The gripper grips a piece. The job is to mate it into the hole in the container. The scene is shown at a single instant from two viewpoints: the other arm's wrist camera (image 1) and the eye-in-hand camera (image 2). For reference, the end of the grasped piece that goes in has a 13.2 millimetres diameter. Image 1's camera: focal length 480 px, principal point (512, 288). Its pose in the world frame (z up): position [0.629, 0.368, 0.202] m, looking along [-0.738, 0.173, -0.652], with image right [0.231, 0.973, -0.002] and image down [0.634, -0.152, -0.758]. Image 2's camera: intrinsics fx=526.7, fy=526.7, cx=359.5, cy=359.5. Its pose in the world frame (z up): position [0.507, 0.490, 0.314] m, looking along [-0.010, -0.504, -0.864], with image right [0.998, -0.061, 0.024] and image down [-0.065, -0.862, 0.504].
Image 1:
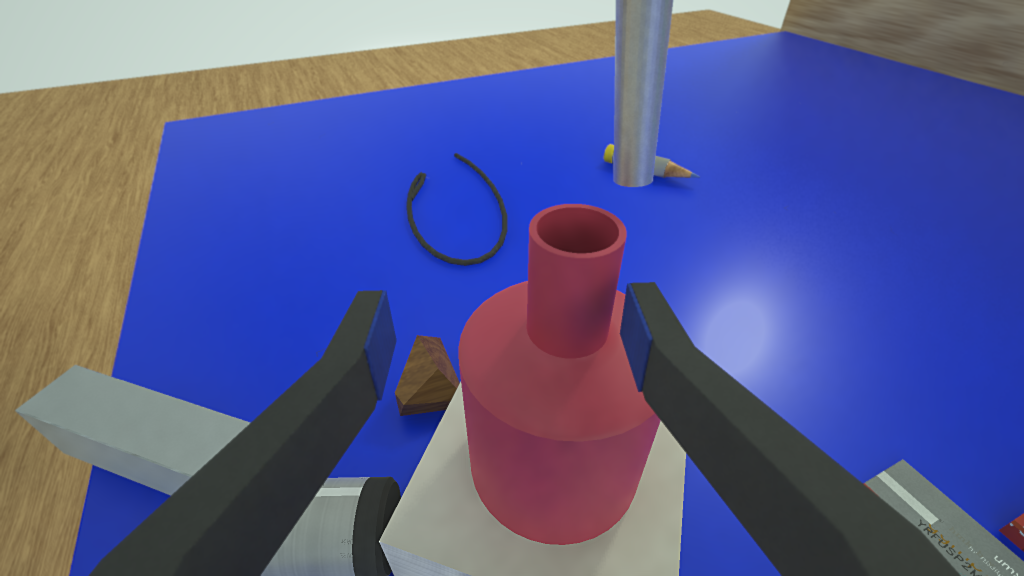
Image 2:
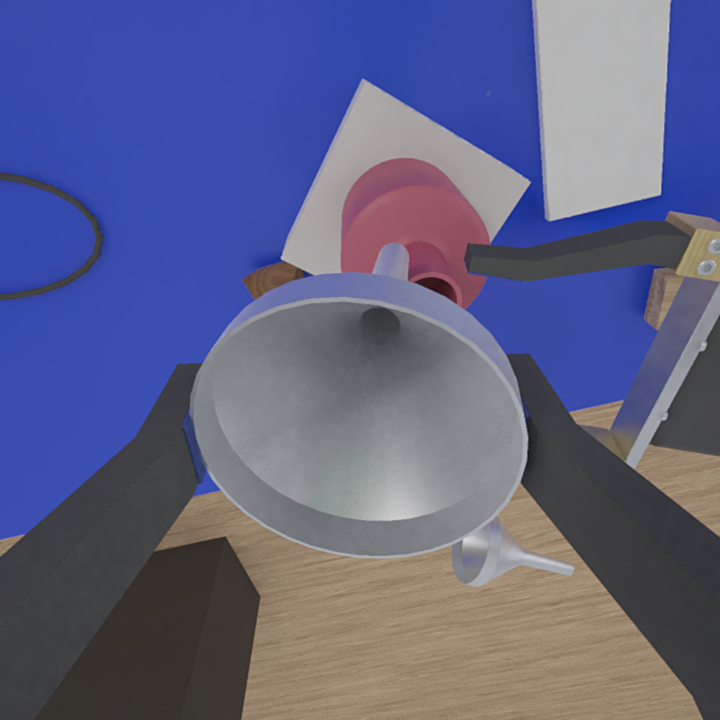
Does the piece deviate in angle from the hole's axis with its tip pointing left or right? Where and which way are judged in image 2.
right
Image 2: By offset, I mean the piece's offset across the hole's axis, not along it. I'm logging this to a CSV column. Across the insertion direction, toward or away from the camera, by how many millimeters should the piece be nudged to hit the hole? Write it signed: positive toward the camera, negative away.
-23.0
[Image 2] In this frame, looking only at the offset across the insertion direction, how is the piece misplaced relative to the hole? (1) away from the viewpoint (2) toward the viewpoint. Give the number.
2
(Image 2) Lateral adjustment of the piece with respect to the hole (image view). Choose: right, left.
Right
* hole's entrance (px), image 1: (577, 228)
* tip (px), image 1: (632, 180)
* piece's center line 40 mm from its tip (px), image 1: (643, 14)
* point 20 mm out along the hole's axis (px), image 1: (585, 155)
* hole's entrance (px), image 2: (429, 303)
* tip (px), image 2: (393, 257)
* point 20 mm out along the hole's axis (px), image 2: (437, 327)
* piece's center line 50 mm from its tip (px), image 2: (378, 327)
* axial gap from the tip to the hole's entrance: 4.4 mm
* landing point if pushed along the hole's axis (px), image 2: (392, 253)
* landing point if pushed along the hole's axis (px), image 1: (630, 194)
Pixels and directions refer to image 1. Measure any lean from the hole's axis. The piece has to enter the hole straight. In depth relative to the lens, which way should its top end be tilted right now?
Toward the lens
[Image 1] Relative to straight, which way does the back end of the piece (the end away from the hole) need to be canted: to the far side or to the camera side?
Camera side
